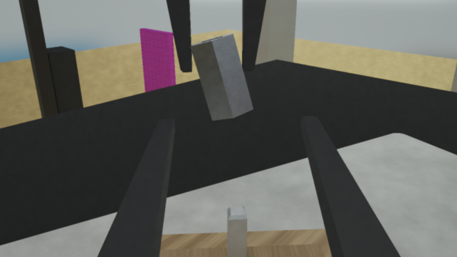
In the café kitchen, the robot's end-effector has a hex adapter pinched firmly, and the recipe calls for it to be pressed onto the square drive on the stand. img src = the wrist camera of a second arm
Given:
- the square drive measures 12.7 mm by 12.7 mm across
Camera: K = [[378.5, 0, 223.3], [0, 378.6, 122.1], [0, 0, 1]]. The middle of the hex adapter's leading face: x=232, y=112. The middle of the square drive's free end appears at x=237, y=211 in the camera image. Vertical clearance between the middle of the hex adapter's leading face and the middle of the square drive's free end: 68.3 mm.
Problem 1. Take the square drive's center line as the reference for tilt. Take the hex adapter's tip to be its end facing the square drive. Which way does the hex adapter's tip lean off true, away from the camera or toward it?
Toward

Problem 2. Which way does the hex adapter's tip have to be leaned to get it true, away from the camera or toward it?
Away

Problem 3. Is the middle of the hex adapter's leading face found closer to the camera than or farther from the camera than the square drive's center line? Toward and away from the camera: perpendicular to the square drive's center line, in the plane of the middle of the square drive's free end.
farther

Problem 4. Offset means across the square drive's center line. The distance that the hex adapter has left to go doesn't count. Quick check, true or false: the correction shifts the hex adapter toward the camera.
True

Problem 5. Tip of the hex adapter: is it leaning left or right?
Right.

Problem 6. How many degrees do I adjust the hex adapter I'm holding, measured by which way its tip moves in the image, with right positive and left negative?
-15.3°
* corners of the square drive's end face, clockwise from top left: x=228, y=206, x=244, y=206, x=245, y=215, x=229, y=216
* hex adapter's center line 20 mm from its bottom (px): x=223, y=81
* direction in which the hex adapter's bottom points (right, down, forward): [0.27, 0.93, 0.26]
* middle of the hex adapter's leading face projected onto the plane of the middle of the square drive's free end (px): x=232, y=206
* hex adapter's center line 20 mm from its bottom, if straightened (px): x=232, y=80
